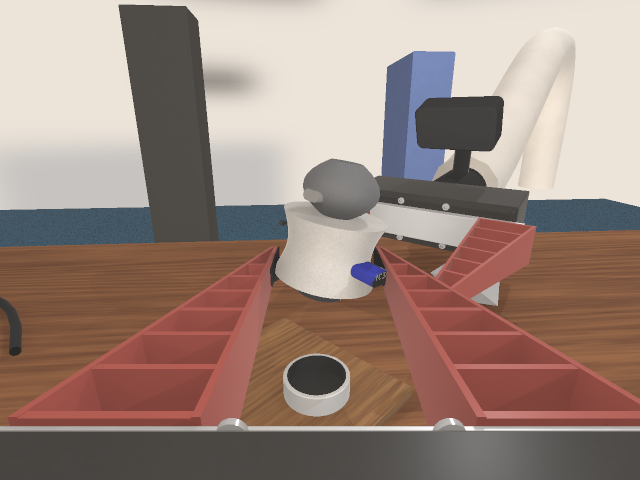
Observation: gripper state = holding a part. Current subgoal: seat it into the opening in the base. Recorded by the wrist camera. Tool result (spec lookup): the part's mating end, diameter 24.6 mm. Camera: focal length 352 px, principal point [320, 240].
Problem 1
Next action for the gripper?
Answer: Swing the part's back end 11 degrees left, pivoting on its bottom. Shift the part 2 mm left and 25 mm toward the camera. Then slide it straight in.
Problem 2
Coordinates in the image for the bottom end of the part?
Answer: [320, 290]
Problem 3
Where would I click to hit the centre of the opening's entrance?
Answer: [316, 373]
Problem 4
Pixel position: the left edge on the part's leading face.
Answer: [296, 286]
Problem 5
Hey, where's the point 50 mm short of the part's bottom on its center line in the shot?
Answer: [342, 185]
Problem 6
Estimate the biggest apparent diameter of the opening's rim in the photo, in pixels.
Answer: 59 px
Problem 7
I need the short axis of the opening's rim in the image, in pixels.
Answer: 40 px
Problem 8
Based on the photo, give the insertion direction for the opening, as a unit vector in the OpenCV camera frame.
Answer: [0.00, 0.95, 0.31]
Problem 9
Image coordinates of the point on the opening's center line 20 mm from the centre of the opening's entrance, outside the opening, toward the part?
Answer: [316, 333]
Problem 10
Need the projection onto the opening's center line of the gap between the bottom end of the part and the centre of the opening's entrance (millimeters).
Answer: 27 mm
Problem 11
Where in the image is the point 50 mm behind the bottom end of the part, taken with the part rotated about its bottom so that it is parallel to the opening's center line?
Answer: [320, 184]
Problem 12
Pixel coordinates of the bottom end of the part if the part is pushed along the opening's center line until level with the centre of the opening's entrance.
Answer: [320, 340]
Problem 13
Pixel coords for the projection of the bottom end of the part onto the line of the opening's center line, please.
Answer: [316, 317]
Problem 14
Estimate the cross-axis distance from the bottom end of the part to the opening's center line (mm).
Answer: 25 mm
